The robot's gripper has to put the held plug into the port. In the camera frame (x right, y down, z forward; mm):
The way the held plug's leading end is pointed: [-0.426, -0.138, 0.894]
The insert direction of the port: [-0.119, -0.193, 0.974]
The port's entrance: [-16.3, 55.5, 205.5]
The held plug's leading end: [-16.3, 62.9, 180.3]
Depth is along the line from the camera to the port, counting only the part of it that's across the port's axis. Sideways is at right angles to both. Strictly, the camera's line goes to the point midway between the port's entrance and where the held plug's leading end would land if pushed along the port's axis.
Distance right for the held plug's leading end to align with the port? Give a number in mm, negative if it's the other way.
3.2
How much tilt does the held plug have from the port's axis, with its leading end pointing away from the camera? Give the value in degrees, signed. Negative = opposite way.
1
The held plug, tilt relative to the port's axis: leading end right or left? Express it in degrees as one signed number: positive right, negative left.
-18
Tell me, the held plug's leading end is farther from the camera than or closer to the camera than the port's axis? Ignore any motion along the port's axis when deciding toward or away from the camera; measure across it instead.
Farther
